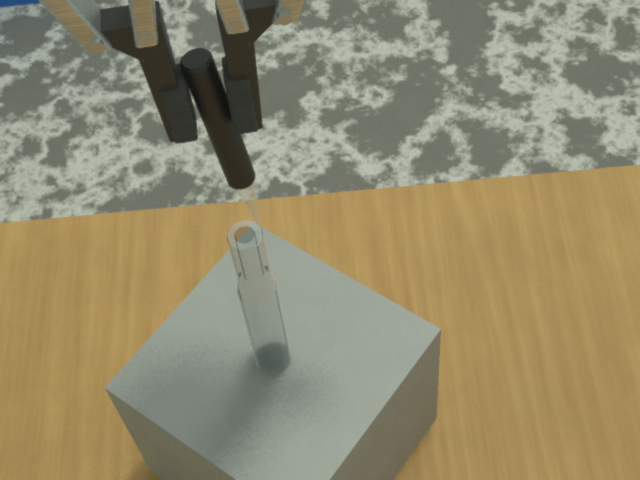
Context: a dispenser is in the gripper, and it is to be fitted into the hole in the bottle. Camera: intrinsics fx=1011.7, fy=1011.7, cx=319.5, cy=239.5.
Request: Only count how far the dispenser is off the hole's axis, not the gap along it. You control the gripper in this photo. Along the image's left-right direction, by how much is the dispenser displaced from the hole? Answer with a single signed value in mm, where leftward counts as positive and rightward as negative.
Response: -6.5 mm

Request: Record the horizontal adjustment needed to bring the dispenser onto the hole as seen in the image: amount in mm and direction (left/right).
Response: 6.5 mm left

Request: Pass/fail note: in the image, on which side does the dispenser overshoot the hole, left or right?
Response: Right

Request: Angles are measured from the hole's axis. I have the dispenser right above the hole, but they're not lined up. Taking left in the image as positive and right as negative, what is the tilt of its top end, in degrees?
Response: 6°
